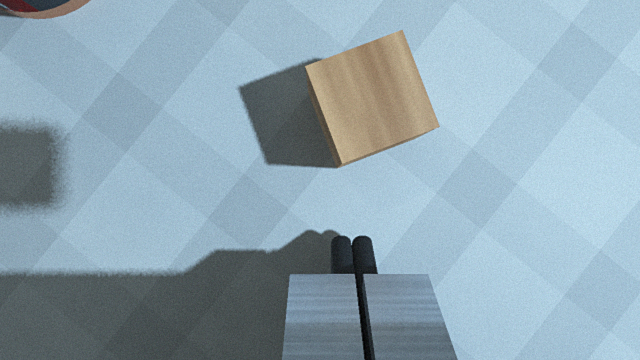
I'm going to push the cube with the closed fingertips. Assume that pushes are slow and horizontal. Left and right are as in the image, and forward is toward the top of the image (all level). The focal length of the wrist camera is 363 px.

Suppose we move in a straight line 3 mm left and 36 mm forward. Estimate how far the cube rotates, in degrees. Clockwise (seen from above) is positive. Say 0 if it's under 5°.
24

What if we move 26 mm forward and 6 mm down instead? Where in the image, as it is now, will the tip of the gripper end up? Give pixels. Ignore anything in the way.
[348, 177]
